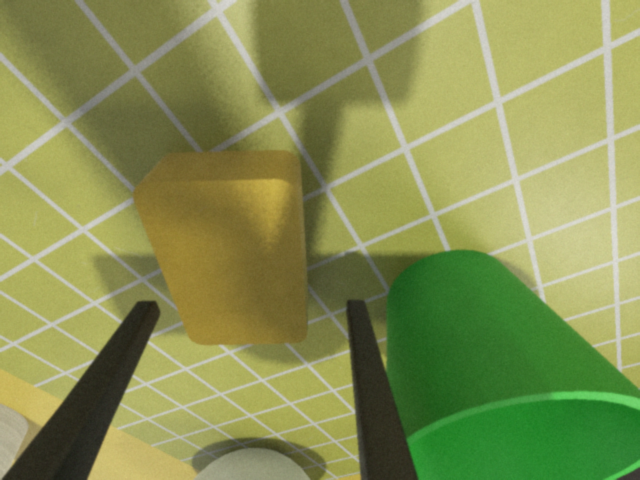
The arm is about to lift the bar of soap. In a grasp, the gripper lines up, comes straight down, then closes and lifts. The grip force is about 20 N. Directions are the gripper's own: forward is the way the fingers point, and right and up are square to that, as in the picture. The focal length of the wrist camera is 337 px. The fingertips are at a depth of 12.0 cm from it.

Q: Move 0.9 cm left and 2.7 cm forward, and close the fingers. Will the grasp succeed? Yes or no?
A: Yes

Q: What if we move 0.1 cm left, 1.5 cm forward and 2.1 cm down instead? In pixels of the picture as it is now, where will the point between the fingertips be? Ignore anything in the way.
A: (260, 314)

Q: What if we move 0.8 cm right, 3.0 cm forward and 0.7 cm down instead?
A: (283, 266)

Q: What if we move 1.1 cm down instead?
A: (256, 327)

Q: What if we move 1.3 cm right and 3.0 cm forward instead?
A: (294, 253)

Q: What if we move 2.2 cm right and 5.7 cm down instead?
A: (315, 391)
